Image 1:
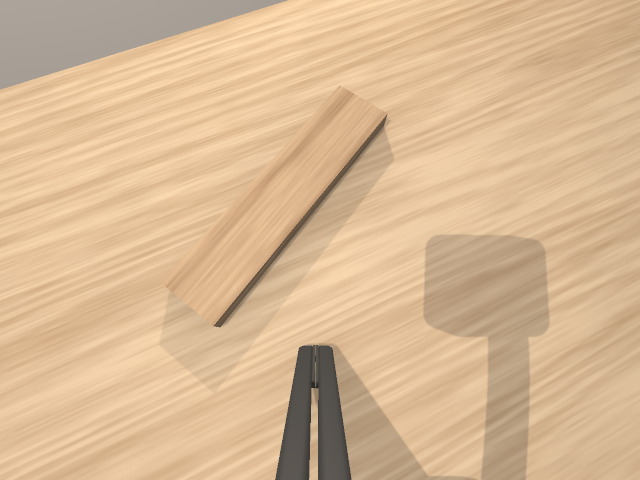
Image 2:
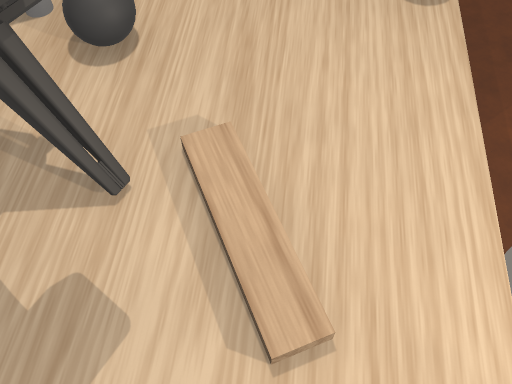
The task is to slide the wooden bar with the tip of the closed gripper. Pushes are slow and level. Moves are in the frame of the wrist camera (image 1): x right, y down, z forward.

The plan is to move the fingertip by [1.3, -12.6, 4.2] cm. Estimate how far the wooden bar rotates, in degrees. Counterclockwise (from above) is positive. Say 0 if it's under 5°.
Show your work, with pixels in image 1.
The push goes from [315, 348] to [337, 132].
In image 1, it goes mostly up.
The center of mass is at [286, 194].
The push's line passes right of the center of mass.
Pushing up, right of the center of mass, turns it counterclockwise.
Answer: 14
